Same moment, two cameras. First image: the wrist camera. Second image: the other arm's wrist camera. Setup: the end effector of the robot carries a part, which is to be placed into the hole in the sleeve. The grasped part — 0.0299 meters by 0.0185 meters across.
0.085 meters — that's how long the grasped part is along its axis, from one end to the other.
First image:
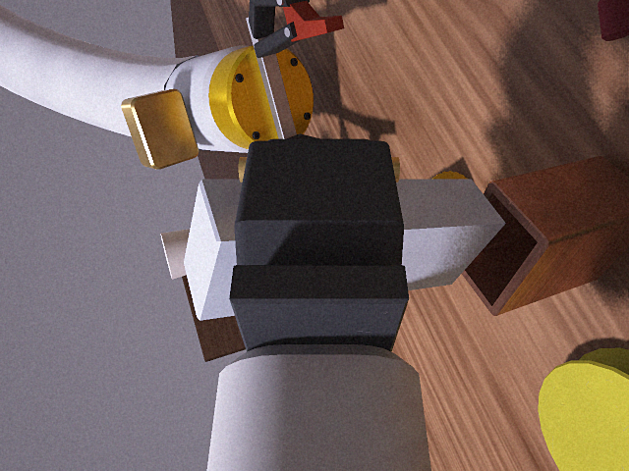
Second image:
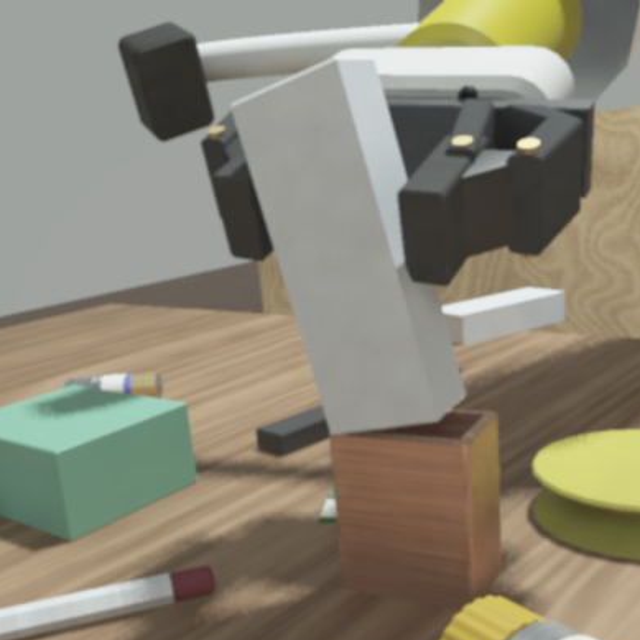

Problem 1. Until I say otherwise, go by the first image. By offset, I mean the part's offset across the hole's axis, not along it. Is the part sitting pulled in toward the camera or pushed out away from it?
Pushed out away from the camera, 5.1 mm.
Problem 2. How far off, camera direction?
5.1 mm too far from the camera.
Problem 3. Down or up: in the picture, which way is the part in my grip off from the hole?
up
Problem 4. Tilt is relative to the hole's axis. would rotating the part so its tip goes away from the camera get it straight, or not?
no
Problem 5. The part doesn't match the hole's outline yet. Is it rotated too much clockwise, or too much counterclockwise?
It's rotated too much clockwise.
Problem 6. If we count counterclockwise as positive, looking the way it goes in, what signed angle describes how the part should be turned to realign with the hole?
3°
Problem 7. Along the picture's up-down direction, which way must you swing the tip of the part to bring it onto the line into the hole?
Upward
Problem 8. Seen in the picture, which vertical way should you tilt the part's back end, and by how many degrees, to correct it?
Down, 8°
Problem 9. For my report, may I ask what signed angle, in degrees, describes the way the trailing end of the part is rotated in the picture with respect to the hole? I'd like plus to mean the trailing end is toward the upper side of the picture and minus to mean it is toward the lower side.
+8°
